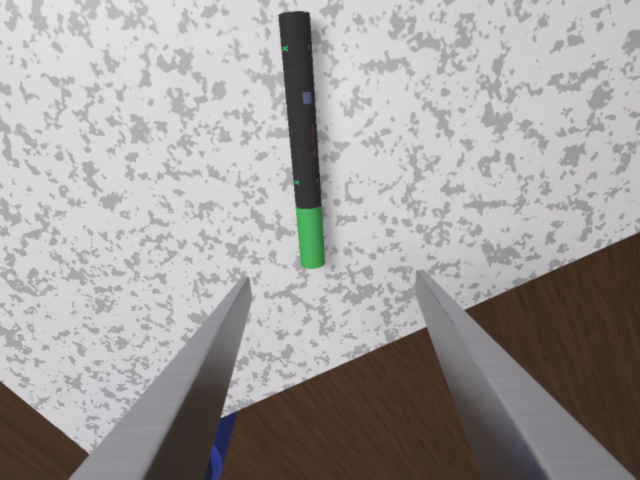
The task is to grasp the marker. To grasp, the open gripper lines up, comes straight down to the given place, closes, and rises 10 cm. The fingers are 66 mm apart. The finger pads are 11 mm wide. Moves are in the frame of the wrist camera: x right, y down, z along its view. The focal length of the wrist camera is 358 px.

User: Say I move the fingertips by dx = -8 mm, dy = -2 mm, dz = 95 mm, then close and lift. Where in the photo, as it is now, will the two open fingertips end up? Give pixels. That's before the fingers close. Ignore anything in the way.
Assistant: [266, 265] and [365, 261]

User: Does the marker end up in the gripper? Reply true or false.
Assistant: true

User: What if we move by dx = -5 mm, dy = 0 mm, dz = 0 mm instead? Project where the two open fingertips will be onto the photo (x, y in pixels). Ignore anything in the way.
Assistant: [238, 287] and [402, 281]

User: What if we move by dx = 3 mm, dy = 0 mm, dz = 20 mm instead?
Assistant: [266, 281] and [410, 275]
